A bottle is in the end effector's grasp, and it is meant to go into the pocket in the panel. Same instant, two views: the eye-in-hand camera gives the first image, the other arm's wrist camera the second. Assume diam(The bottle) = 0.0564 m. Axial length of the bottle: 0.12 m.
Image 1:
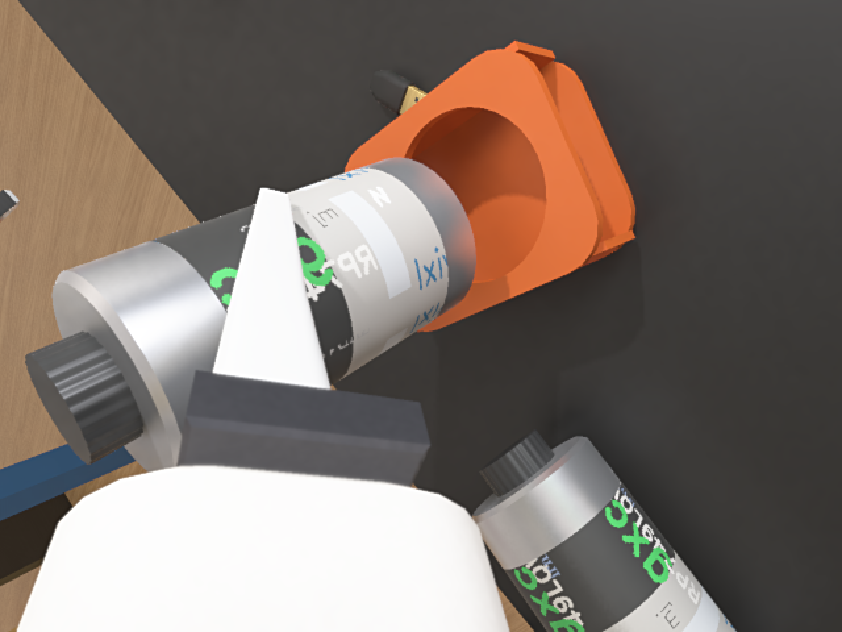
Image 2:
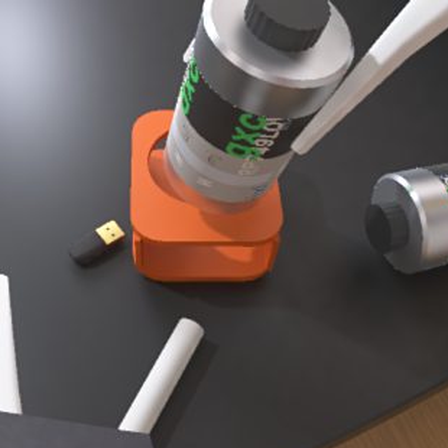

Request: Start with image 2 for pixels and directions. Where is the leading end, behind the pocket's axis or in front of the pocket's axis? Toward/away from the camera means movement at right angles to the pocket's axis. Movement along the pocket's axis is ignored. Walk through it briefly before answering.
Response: Image 2: leading end at (218, 166), pocket at (204, 161)
Image 1: leading end at (414, 236), pocket at (466, 198)
Let g be the gap along the axis, d the offset away from image 2's camera, and s the offset to the right in image 2
s ≈ 7.6 mm
In image 2 it looks -1.6 mm out along the axis: 0.67 g + 0.74 d - 0.01 s = -1.6
In image 1 it looks 19.4 mm out along the axis: 0.53 g - 0.83 d - 0.17 s = 19.4
Solving: g = 14.8 mm, d = -15.5 mm
Final answer: In front
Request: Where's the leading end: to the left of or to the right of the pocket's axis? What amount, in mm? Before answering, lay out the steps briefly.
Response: Leading end at (218, 166), pocket at (204, 161)
Gap along the axis ≈ 14.9 mm
Pushed straight in, it lands at (216, 184)
Its miss has a component of 14.4 px to the right
Scale that way ≈ 1.89 px/mm
Offset = 14.4 / 1.89 = 7.6 mm
Final answer: 7.6 mm right
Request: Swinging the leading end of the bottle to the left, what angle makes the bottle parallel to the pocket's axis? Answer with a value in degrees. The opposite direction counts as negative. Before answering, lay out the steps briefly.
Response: Leading end at (218, 166)
50 mm back along its center line: (243, 111)
If it were straight, that would be at (226, 93)
The difference has a component of 17.5 px to the right
At about 2.3 px/mm, that's 17.5 / 2.3 = 7.6 mm
Its tail end leans asin(7.6 / 50) = 9° that way, so its leading end points to the left
Final answer: -9
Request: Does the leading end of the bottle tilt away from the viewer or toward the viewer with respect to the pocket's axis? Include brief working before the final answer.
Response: Leading end at (218, 166)
50 mm back along its center line: (243, 111)
If it were straight, that would be at (226, 93)
The difference has a component of 13.7 px toward the viewer
At about 1.5 px/mm, that's 13.7 / 1.5 = 9.1 mm
Its tail end leans asin(9.1 / 50) = 10° that way, so its leading end points away from the viewer
Final answer: Away
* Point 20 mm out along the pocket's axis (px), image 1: (433, 203)
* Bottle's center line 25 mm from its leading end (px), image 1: (363, 261)
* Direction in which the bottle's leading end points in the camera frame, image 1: [0.66, -0.41, 0.63]
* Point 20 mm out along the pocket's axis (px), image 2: (206, 136)
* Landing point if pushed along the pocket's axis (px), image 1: (438, 231)
